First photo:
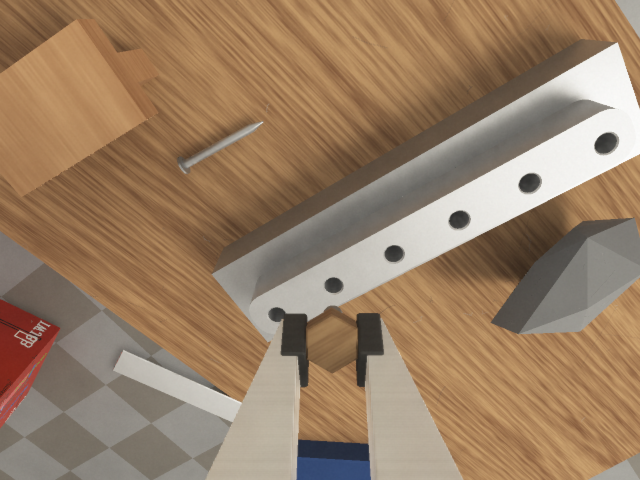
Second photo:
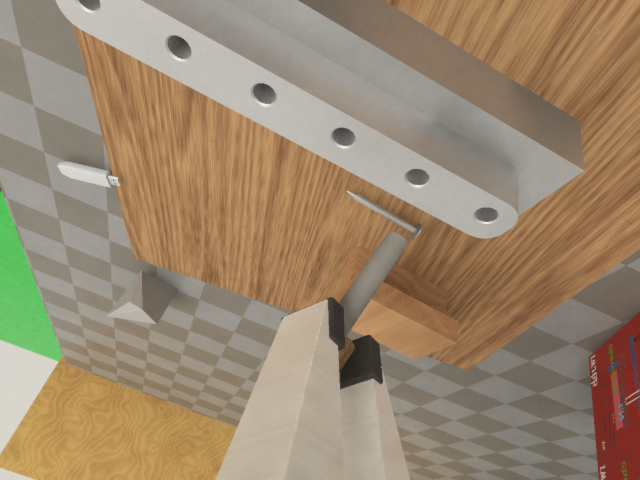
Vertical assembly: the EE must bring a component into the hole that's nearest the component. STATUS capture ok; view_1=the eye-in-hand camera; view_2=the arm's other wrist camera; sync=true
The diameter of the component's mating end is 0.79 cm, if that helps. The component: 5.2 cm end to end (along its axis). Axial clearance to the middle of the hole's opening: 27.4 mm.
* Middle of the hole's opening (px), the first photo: (333, 286)
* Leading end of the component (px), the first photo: (332, 315)
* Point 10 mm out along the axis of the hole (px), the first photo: (333, 298)
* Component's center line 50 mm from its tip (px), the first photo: (331, 342)
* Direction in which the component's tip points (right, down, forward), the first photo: [0.03, 0.00, 1.00]
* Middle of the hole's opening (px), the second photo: (417, 178)
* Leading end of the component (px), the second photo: (397, 238)
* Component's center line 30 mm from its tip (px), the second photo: (347, 311)
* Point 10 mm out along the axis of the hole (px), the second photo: (413, 198)
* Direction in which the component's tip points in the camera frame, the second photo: [0.57, -0.78, 0.27]
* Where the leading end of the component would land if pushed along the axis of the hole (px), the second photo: (409, 181)
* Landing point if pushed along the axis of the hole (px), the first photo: (332, 279)
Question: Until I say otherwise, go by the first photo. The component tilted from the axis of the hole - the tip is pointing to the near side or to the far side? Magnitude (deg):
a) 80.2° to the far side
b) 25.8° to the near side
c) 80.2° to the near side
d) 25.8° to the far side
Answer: d
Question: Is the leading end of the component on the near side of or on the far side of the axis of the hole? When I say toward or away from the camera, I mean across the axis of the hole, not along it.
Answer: Near side
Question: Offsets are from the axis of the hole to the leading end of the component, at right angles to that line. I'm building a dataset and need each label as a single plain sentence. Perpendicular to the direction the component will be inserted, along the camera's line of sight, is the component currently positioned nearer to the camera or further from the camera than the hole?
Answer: It is positioned nearer to the camera.
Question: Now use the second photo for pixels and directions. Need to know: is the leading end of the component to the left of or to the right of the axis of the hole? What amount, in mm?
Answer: Left, 2.5 mm
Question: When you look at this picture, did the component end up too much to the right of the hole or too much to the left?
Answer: left
